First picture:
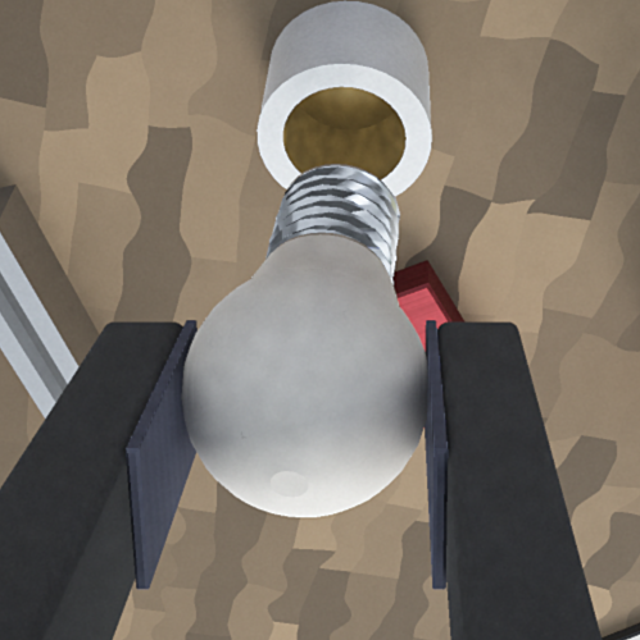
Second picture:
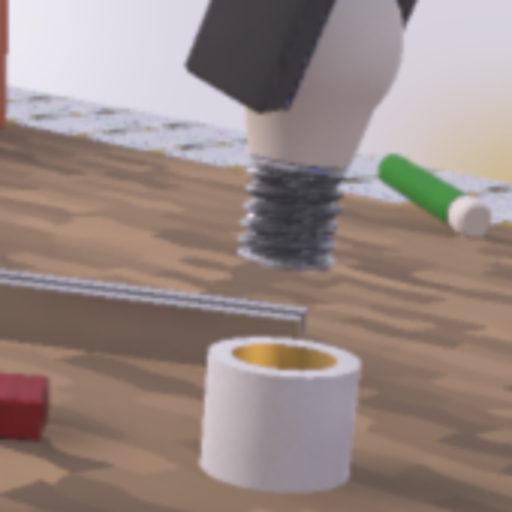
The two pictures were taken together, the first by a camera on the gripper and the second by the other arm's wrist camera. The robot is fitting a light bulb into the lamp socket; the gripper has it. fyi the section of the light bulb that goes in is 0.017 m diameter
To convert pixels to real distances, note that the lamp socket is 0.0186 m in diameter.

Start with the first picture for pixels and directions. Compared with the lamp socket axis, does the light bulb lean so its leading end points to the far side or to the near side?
Far side

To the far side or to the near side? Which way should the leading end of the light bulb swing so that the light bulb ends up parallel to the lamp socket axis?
Near side

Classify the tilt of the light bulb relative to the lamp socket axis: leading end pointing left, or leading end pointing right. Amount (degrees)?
4° right

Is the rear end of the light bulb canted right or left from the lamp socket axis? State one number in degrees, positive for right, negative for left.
-4

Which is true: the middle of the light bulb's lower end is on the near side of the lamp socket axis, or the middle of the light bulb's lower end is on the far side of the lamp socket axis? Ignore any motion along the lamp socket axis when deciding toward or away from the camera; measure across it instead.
Far side

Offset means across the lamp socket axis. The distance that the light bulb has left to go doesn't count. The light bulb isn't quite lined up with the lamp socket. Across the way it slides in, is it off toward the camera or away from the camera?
away
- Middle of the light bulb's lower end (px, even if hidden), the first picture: (340, 211)
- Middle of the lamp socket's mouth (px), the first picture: (344, 139)
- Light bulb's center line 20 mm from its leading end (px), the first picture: (323, 303)
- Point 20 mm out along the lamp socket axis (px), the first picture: (338, 221)
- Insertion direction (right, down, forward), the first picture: [0.00, -0.60, 0.80]
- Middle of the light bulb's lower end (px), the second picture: (284, 263)
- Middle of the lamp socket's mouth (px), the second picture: (284, 356)
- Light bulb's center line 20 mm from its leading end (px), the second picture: (302, 139)
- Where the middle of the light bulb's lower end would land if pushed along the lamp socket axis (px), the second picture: (276, 355)
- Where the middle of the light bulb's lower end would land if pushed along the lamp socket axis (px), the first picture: (344, 148)

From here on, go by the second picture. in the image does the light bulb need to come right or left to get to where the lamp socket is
right

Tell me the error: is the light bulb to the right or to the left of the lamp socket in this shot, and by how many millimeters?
To the left, 1 millimeter
